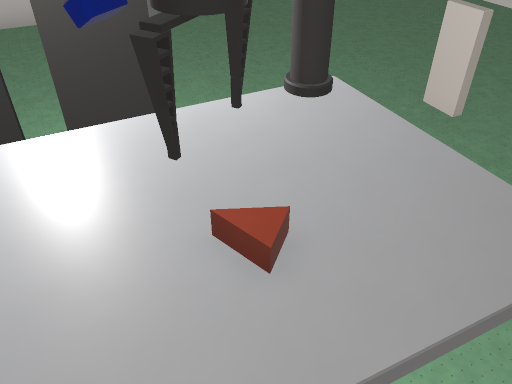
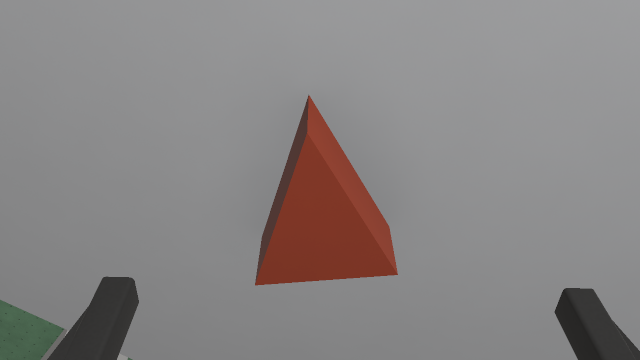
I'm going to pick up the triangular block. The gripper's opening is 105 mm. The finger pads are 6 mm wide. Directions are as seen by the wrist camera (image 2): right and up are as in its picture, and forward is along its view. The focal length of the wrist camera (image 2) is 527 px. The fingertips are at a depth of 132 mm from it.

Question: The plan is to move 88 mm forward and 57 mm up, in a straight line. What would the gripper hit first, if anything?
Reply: Nothing

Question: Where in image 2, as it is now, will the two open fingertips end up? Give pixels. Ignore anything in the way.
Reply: [211, 107] and [462, 115]

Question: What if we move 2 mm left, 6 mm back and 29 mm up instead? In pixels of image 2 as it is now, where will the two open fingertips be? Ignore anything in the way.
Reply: [122, 173] and [562, 186]

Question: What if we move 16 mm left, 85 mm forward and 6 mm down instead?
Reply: [170, 261] and [426, 268]
